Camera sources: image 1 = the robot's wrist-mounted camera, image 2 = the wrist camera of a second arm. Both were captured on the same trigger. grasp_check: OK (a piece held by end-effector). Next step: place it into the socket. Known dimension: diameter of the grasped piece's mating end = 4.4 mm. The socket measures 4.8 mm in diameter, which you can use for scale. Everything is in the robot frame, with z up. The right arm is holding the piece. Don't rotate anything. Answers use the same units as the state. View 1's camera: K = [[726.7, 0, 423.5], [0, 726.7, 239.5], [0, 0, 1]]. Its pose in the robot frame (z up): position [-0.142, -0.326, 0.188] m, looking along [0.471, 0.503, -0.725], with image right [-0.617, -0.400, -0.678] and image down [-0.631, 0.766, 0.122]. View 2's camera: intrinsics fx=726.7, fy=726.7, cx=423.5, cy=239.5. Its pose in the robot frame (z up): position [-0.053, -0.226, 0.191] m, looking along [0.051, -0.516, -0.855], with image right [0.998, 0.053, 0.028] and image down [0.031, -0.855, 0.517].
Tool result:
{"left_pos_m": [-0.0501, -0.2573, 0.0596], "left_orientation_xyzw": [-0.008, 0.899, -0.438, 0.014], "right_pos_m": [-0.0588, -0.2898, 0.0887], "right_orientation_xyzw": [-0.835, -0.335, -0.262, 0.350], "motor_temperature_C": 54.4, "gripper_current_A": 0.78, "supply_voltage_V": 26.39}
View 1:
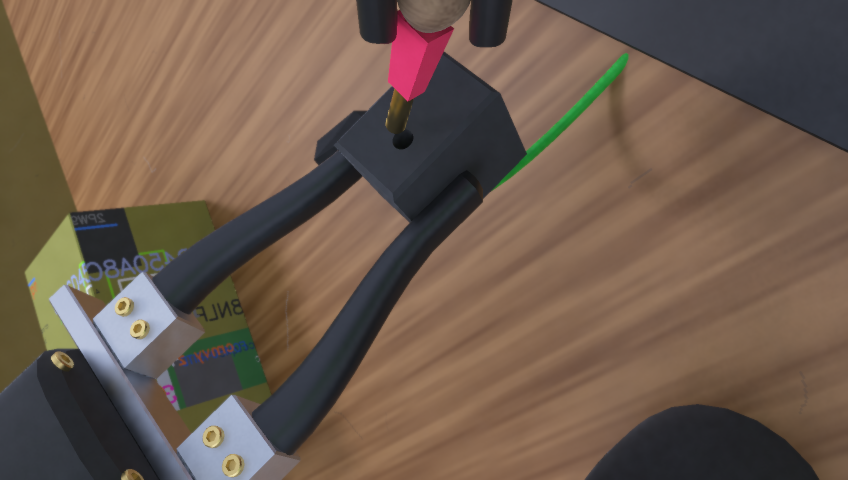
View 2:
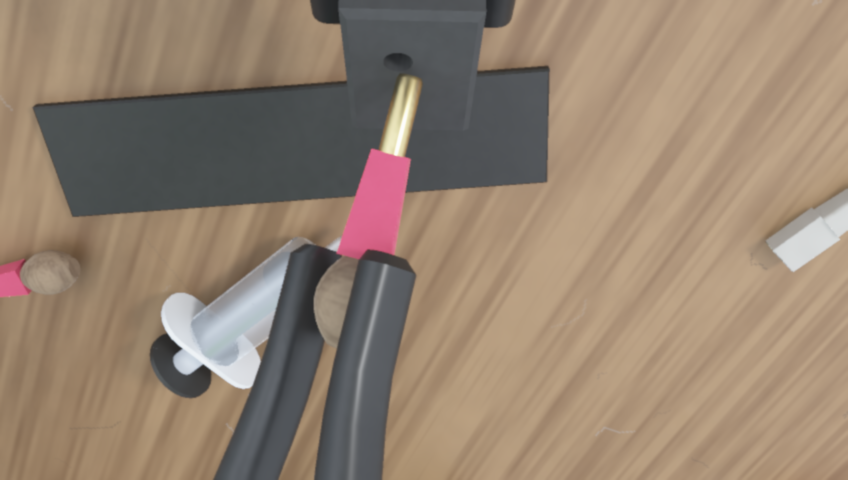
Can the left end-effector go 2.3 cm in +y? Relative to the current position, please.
[0.0000, 0.0230, 0.0000]

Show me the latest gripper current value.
0.78 A

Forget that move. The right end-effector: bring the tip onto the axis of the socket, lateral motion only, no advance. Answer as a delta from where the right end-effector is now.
[-0.0021, 0.0004, 0.0003]
